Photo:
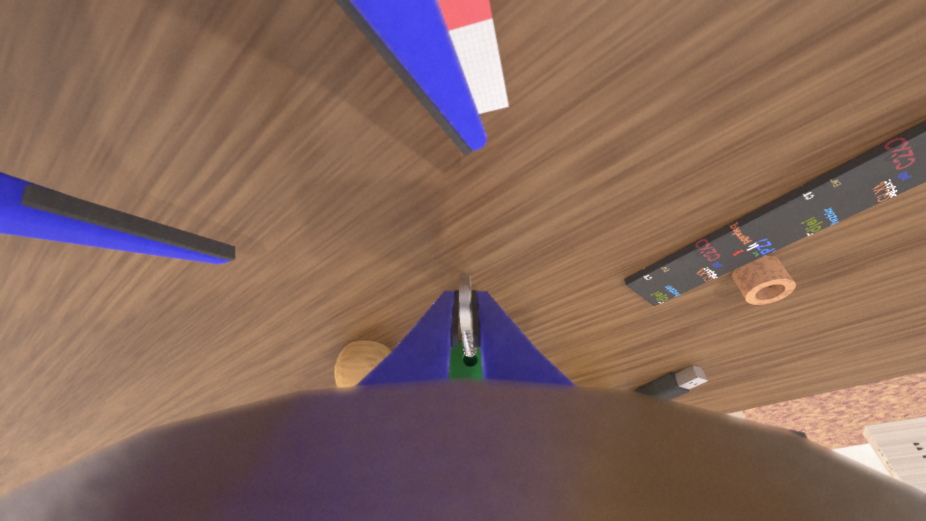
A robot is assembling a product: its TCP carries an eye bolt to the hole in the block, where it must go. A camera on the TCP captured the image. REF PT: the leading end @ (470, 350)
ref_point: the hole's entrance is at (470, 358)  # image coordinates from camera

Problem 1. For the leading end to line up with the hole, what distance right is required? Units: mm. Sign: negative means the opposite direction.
0.0
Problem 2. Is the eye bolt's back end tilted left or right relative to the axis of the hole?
left
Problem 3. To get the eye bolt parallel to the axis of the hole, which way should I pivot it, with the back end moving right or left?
right
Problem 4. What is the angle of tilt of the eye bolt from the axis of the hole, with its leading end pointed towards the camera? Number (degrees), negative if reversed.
0
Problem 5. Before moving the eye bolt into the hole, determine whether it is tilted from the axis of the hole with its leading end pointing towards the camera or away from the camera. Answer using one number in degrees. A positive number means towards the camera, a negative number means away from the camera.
0
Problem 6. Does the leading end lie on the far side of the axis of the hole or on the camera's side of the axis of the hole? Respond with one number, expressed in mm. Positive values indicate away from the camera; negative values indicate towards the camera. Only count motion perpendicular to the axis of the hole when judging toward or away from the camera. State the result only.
0.0
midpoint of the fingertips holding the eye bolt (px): (465, 295)
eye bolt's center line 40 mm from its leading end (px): (465, 294)
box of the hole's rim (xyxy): [463, 352, 477, 365]
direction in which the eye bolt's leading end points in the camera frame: [0.05, 0.66, 0.75]
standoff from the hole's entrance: 7.5 mm
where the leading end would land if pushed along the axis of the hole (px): (470, 358)
